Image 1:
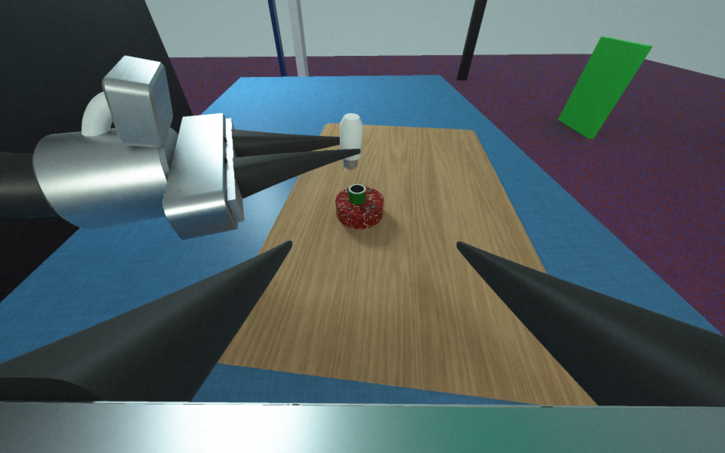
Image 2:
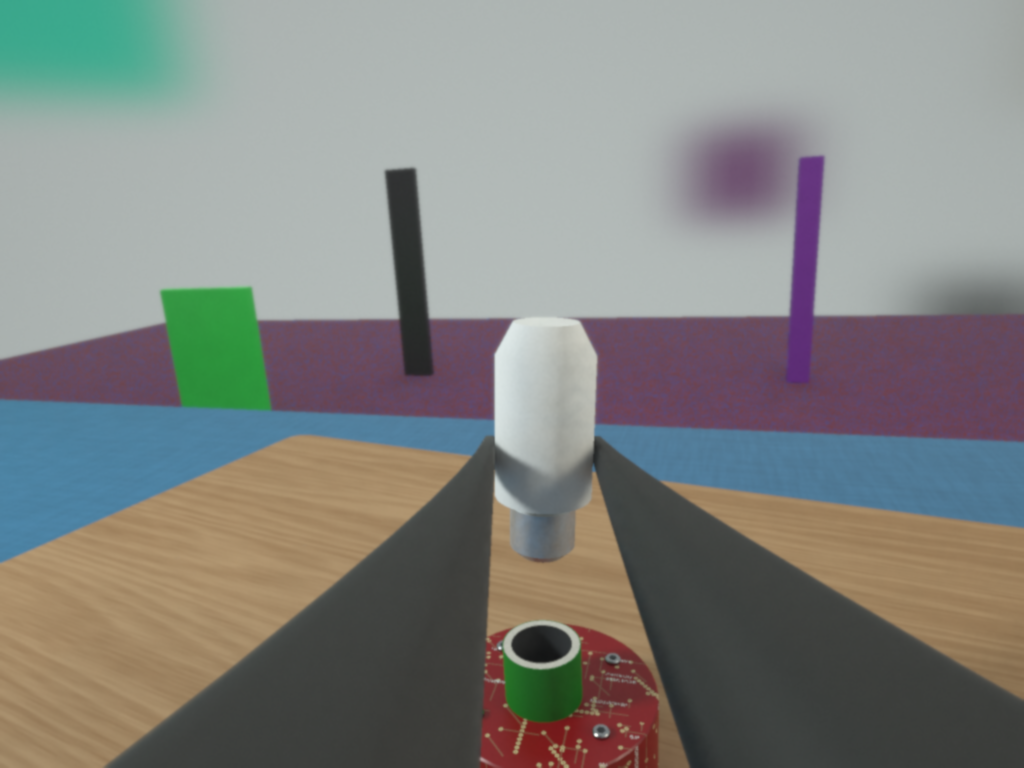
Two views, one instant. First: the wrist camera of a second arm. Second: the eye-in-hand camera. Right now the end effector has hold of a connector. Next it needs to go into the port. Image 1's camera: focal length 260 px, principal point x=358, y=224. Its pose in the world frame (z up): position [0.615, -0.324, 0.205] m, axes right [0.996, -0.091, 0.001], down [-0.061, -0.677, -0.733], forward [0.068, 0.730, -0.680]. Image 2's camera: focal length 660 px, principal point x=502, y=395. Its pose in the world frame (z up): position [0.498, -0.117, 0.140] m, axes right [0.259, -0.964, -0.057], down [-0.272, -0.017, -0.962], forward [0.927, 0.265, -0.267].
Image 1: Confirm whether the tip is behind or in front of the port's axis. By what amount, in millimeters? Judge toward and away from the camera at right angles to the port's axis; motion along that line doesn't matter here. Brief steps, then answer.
Image 1: tip at x=350, y=166, port at x=357, y=188
Image 2: tip at x=541, y=551, port at x=541, y=643
Let g be the gap along the axis, d the offset away from image 1's camera, and s the offset to the right in image 1
s ≈ -7.1 mm
In image 1 it looks 22.4 mm out along the axis: 0.82 g + 0.57 d + 0.01 s = 22.4
In image 2 it looks 1.1 mm across the axis (right is positive): -0.95 d + 0.3 s = 1.1
Solving: g = 29.8 mm, d = -3.4 mm
So: In front, 3.4 mm
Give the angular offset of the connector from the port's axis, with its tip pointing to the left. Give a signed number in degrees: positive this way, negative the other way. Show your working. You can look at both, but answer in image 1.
Tip at x=350, y=166
50 mm back along its center line: x=351, y=118
If it were straight, that would be at x=349, y=117
The difference has a component of 2.3 px to the right
At about 1.11 px/mm, that's 2.3 / 1.11 = 2.1 mm
Its top leans asin(2.1 / 50) = 2° that way, so its tip points to the left
So: +2
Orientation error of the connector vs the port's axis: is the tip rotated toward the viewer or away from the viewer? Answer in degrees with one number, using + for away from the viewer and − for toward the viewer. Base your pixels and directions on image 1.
+3
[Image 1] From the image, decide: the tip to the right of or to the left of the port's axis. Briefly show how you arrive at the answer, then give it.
Tip at x=350, y=166, port at x=357, y=188
Gap along the axis ≈ 29.7 mm
Pushed straight in, it lands at x=350, y=190
Its miss has a component of 6.3 px to the left
Scale that way ≈ 0.9 px/mm
Offset = 6.3 / 0.9 = 7.0 mm
So: Left
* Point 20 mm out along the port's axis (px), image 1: x=357, y=173
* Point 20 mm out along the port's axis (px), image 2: x=538, y=572
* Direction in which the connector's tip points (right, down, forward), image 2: [0.00, 0.97, 0.25]
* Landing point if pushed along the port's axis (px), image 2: x=547, y=663
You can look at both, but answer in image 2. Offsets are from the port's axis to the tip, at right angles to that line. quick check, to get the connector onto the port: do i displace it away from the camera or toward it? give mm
away from the camera, 7.7 mm
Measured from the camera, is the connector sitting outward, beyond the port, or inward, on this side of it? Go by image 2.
Inward
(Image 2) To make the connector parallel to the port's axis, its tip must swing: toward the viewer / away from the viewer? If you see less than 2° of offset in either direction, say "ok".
ok
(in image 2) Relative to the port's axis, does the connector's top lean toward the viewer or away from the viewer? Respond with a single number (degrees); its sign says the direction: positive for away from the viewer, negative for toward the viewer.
+1
